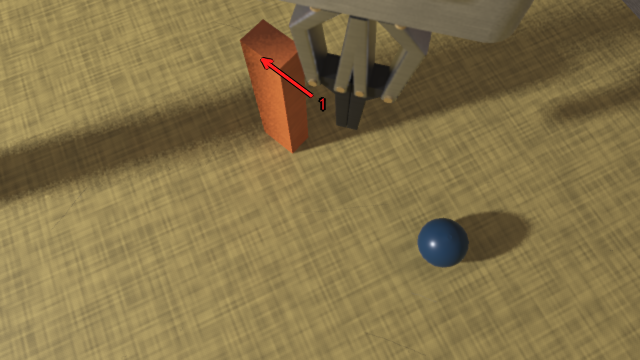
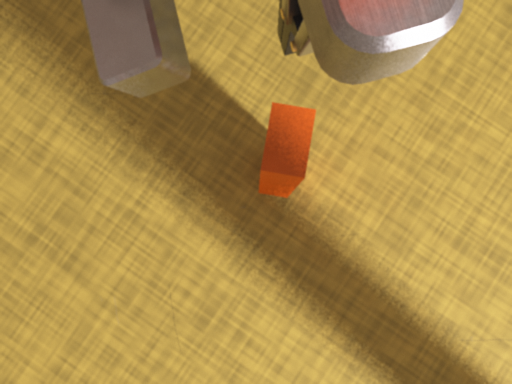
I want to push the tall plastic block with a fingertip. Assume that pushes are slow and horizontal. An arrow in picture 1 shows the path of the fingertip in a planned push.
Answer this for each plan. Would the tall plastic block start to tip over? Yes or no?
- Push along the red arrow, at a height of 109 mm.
Yes
